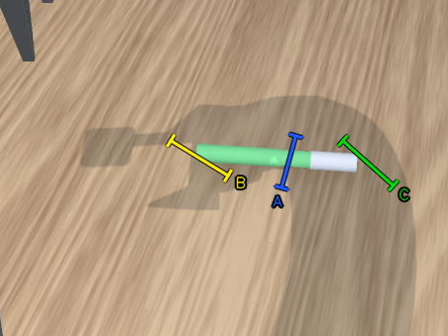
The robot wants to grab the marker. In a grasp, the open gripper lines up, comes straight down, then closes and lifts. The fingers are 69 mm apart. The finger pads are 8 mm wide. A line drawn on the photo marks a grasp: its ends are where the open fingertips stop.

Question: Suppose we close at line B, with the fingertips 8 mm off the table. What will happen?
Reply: It slips out as the fingers close.
